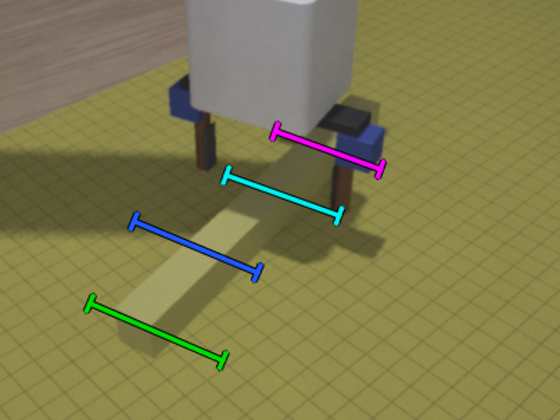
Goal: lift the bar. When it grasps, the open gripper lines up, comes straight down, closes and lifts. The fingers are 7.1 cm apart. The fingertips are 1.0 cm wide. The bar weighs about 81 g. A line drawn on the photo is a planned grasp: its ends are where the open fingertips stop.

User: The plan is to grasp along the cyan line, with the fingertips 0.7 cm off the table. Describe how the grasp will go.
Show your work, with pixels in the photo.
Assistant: Open fingertips: (226, 175) and (339, 215)
Way in: clear.
The fingers overlap it by 1.3 cm from their tips.
Width at the pads: 1.9 cm
Once gripped, the pads press on it head-on.
Weight: about 81 g
Center of mass: (267, 204), 1.5 cm horizontally from the middle of where it's gripped
The pads can hold that.
Answer: It's held firmly, and lifts cleanly.
